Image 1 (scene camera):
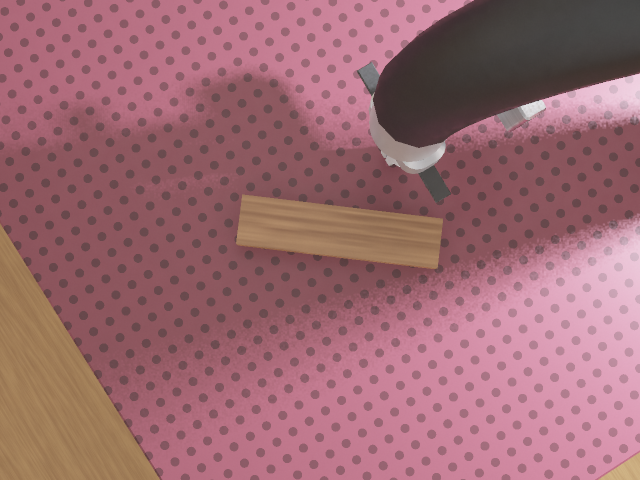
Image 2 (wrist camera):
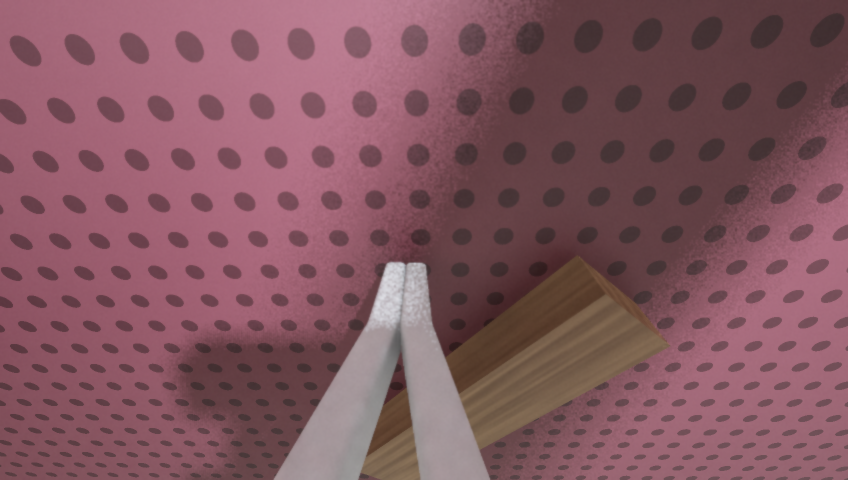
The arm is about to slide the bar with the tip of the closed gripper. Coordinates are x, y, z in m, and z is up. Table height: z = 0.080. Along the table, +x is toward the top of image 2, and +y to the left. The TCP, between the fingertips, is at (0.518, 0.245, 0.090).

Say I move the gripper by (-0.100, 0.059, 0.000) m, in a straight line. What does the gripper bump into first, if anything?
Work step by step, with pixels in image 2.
Path of the gripper's tip: (406, 280) to (301, 424)
Height above the table: 0.010 m to 0.010 m
Nothing is in the way.
Answer: Nothing

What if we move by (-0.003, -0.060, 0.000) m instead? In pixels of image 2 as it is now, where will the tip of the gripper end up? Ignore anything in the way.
(569, 288)

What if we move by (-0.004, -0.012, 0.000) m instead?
(439, 288)

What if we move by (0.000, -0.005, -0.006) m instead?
(421, 270)
